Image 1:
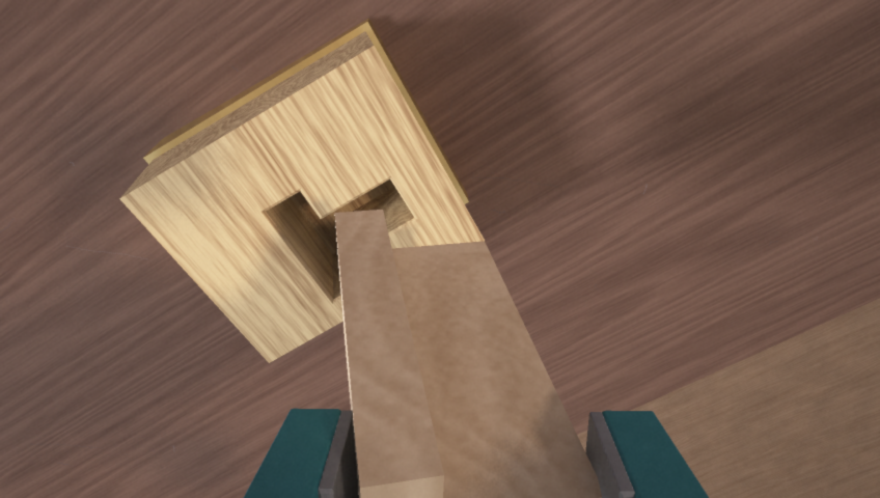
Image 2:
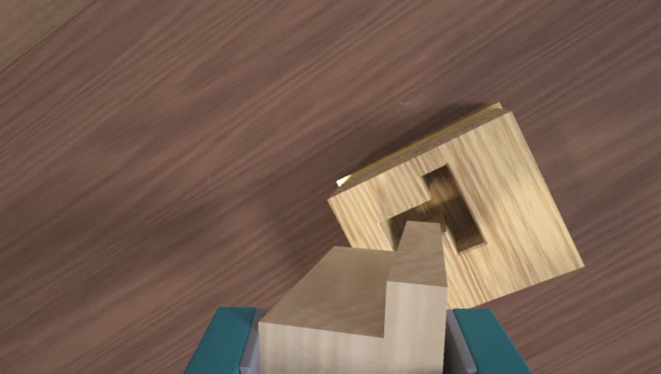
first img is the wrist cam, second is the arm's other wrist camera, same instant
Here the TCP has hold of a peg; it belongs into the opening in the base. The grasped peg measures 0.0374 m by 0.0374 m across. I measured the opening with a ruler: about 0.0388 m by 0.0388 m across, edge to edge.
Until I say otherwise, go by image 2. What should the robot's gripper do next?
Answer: Tilt the peg's tail end 7.0° away from the camera, pivoting on its tip. Turn it 28.7° counterclockwise, as seen from its tail end. Move the peg 14 mm right and 8 mm towards the camera. Then slide it straight in.
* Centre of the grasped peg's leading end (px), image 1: [412, 270]
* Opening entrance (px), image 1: [351, 229]
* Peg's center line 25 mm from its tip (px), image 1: [429, 333]
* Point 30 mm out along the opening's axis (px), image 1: [356, 272]
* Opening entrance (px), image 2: [425, 221]
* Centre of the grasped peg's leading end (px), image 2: [384, 270]
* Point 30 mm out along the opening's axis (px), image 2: [425, 243]
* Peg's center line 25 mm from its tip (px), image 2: [375, 291]
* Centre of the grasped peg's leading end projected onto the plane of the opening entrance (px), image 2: [392, 233]
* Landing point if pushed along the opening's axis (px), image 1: [394, 208]
